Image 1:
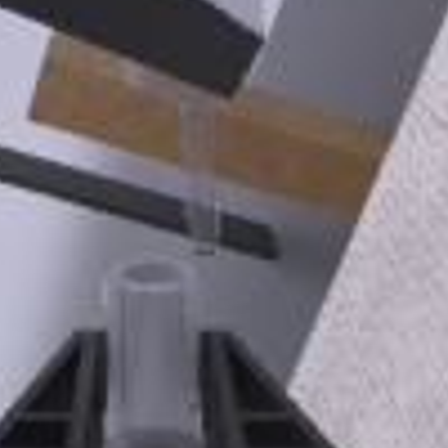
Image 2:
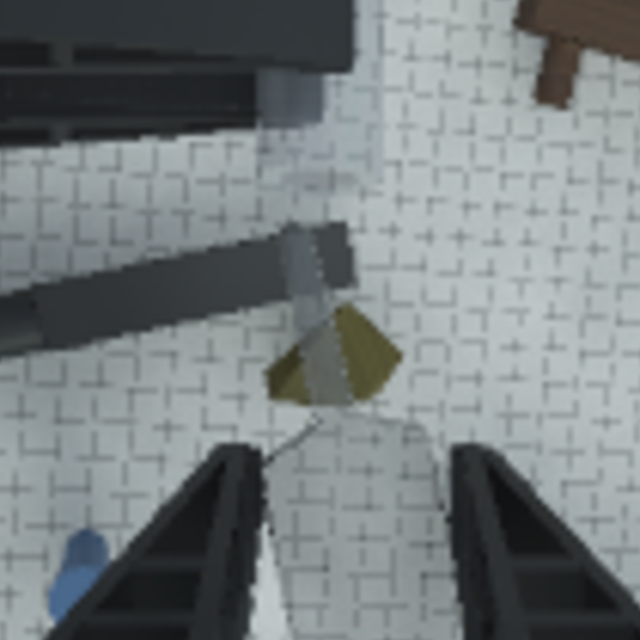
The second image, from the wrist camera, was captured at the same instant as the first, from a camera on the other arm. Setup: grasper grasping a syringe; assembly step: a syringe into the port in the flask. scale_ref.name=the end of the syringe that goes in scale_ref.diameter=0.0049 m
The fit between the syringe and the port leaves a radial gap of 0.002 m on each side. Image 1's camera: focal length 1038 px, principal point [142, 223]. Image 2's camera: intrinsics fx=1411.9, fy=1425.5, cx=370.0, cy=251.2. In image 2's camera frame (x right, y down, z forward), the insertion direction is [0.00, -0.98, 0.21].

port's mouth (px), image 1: [153, 274]
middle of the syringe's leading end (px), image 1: [203, 253]
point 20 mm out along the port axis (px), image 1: [153, 142]
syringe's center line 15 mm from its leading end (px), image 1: [199, 149]
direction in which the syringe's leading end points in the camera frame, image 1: [0.05, 0.99, 0.11]
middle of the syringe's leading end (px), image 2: [293, 229]
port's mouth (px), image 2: [319, 180]
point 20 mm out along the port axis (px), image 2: [318, 362]
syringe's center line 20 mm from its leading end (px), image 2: [331, 401]
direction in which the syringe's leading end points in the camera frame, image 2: [-0.22, -0.95, 0.20]
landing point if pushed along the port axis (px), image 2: [293, 195]
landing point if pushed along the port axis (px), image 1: [202, 278]
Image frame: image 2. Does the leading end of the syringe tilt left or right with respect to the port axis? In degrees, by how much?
13° left
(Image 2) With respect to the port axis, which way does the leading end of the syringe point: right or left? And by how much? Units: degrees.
13° left
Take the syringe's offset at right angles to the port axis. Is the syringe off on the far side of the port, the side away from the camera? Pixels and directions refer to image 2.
Yes
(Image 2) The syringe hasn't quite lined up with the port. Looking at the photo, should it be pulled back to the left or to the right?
It should be pulled back to the right.
